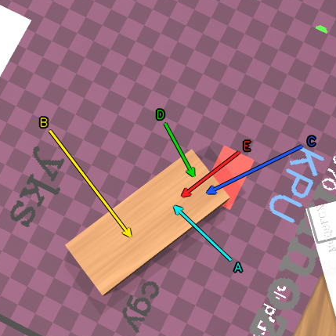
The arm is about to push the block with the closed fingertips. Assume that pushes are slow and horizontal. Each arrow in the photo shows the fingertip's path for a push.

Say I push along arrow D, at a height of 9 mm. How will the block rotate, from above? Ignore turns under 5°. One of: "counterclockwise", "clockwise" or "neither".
clockwise
